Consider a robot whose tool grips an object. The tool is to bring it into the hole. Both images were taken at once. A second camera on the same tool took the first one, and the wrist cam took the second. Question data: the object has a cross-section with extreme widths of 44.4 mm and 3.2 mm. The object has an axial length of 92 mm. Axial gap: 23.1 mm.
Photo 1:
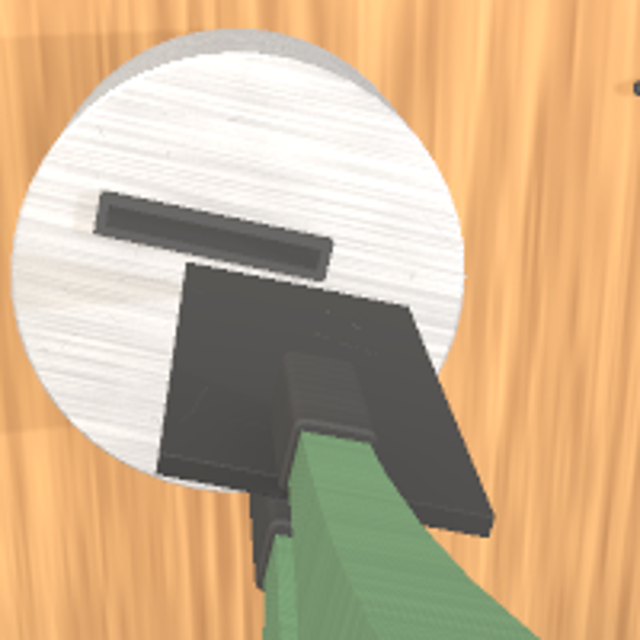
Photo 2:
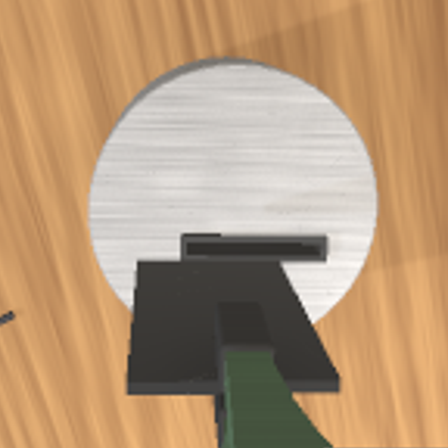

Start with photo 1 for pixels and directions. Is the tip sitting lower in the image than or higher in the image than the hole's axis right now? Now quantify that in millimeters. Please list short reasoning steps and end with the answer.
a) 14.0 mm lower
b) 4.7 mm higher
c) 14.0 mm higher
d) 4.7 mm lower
Tip at (296, 291), hole at (213, 238)
Gap along the axis ≈ 23.1 mm
Pushed straight in, it lands at (290, 260)
Its miss has a component of 21.8 px toward the bottom of the picture
Scale that way ≈ 4.62 px/mm
Offset = 21.8 / 4.62 = 4.7 mm
So: d
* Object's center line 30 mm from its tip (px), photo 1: (303, 341)
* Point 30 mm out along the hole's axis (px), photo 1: (212, 277)
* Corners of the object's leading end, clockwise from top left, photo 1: (186, 261), (408, 305), (404, 321), (183, 276)
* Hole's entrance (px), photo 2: (254, 249)
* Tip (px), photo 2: (208, 264)
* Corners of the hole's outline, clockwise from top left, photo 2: (187, 242), (321, 243), (320, 256), (187, 255)
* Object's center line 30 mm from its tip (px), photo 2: (214, 294)
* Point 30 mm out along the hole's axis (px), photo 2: (264, 275)
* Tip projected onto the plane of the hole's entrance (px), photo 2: (204, 245)

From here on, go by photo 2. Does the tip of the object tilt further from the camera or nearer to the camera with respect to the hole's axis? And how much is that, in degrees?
0°
